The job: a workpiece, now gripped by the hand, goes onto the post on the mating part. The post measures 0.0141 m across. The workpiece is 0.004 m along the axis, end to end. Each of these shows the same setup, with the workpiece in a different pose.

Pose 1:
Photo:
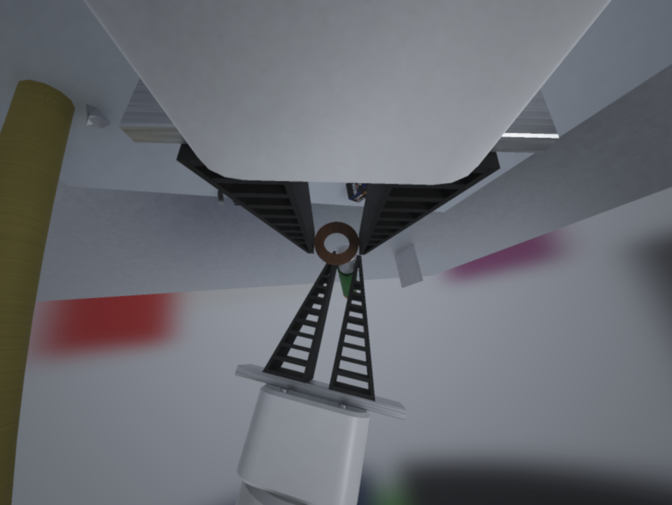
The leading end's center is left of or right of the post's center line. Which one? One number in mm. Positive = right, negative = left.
-5.3
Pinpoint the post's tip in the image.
(345,251)
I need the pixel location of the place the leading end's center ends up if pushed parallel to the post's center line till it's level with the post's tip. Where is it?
(338,253)
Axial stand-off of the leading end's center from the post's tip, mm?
17.2 mm

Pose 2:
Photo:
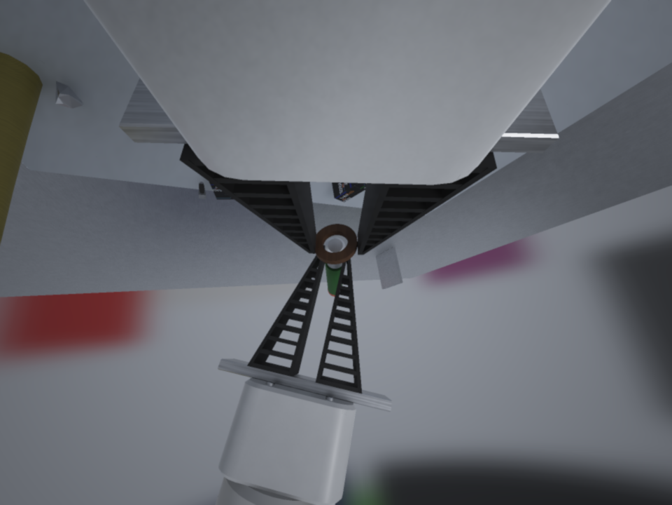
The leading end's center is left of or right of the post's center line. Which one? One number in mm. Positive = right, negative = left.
0.5
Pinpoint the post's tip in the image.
(335,245)
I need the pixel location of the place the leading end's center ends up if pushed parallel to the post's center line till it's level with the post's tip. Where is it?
(335,253)
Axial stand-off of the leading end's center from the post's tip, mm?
15.0 mm

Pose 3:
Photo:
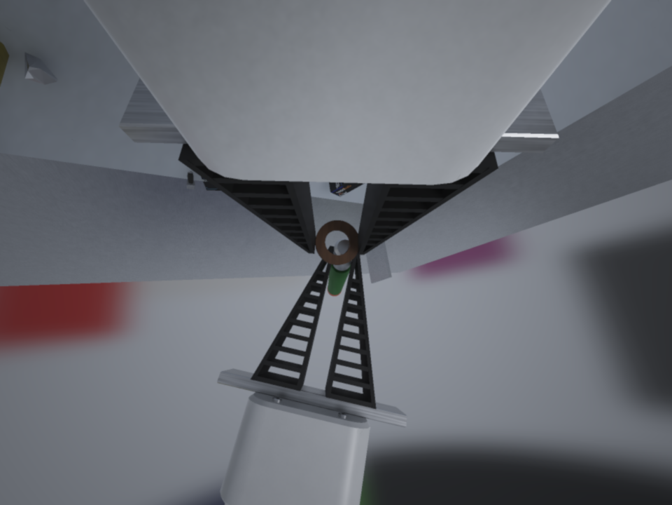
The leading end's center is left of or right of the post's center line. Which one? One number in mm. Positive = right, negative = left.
-5.8
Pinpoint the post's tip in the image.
(345,247)
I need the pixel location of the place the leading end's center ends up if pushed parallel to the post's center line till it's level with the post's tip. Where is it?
(336,245)
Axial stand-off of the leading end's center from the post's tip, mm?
3.8 mm

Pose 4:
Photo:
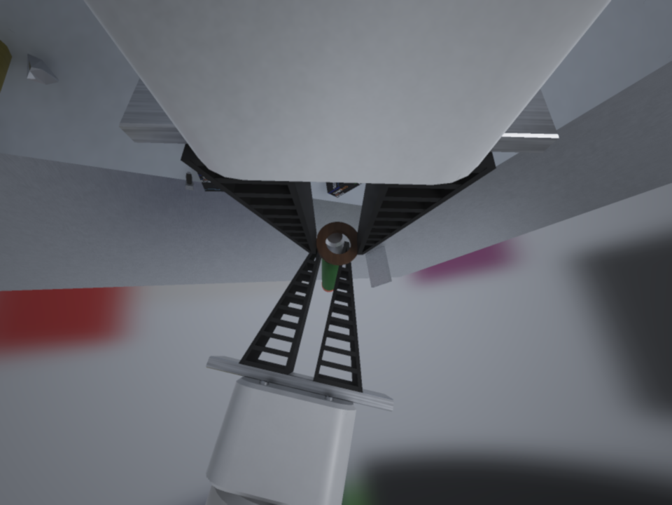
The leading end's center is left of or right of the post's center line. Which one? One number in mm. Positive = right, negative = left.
2.8
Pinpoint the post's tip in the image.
(334,235)
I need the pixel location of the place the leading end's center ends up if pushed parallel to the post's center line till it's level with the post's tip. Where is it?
(337,246)
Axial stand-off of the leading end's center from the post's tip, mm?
4.1 mm
